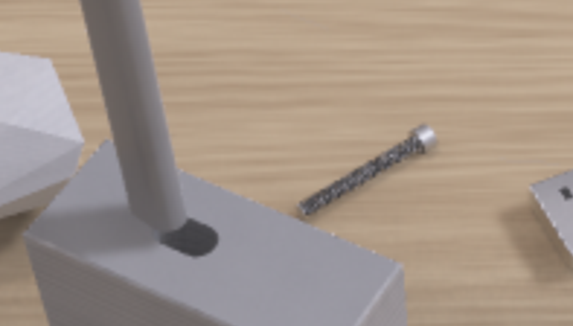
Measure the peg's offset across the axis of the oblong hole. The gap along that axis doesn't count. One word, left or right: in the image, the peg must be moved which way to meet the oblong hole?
right
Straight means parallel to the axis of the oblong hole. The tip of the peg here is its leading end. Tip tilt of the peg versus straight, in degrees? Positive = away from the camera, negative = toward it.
-7°
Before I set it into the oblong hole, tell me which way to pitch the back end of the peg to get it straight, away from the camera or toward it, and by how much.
Toward the camera by 7°
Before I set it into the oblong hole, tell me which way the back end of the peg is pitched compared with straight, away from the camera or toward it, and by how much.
Away from the camera by 7°
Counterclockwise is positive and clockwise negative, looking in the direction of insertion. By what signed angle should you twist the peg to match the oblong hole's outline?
+13°
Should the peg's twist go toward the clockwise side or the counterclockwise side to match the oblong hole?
counterclockwise
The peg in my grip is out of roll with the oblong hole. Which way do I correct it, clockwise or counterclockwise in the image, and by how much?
Counterclockwise, by 13°.
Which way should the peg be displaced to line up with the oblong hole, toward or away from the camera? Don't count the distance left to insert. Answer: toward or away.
toward
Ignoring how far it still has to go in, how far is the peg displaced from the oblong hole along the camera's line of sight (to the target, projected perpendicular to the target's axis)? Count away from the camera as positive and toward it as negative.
+2.9 mm
